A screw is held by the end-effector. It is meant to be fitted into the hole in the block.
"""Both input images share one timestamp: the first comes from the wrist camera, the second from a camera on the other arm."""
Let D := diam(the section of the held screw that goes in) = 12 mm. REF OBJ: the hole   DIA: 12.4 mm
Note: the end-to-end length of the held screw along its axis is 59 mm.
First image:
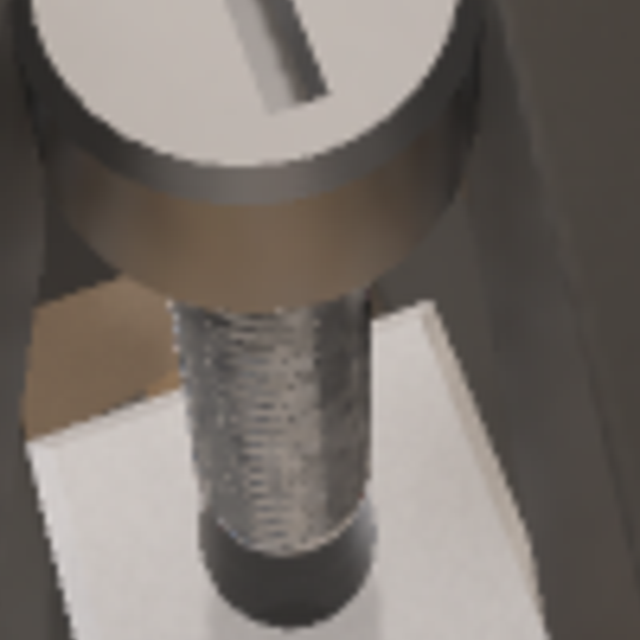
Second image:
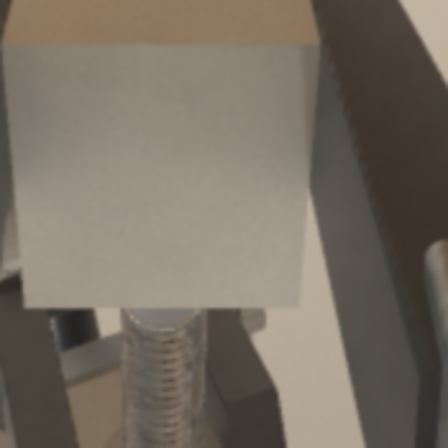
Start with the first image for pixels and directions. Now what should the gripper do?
It's lined up and straight, so guide it straight in.
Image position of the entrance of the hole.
(287, 529)
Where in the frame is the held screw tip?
(283, 460)
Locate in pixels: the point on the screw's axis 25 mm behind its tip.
(269, 287)
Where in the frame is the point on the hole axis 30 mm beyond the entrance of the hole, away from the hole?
(274, 339)
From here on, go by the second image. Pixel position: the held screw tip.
(163, 283)
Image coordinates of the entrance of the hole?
(162, 221)
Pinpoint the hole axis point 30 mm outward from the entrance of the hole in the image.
(163, 370)
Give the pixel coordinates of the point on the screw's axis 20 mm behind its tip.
(163, 379)
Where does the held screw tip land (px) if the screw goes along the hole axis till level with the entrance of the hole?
(163, 221)
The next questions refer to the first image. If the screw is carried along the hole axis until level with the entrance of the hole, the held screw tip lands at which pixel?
(287, 528)
